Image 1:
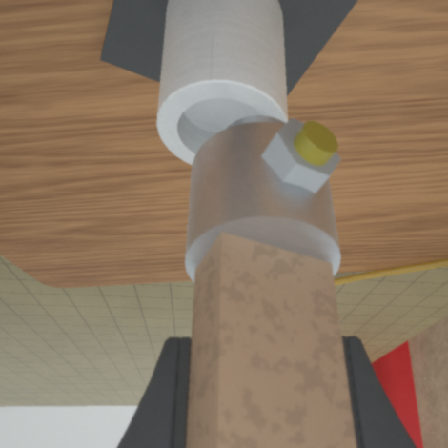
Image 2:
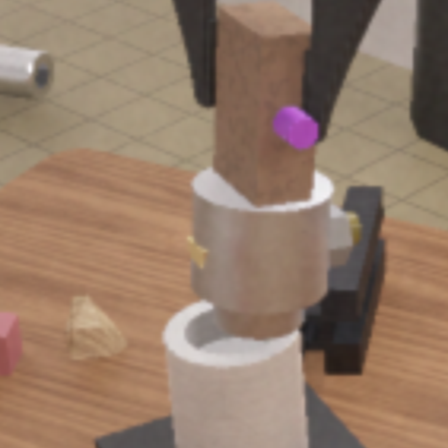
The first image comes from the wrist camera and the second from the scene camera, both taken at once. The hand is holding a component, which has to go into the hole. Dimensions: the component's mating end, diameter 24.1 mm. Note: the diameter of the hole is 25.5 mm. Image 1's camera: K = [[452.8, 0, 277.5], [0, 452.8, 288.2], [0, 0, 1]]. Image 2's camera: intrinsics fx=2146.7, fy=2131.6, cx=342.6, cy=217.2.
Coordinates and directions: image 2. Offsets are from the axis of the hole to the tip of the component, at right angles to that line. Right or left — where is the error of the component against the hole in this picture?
Right
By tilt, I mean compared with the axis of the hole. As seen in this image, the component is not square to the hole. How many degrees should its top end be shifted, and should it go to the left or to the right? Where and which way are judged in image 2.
6 degrees, to the left
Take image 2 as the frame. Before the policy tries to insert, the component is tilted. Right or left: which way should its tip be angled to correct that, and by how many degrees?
Right, 6 degrees
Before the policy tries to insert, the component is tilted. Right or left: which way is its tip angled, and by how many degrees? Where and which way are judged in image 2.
Left, 6 degrees
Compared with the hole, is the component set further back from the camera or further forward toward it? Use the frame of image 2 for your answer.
Further forward
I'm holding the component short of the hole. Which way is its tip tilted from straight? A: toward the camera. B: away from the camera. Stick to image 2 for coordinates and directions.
A
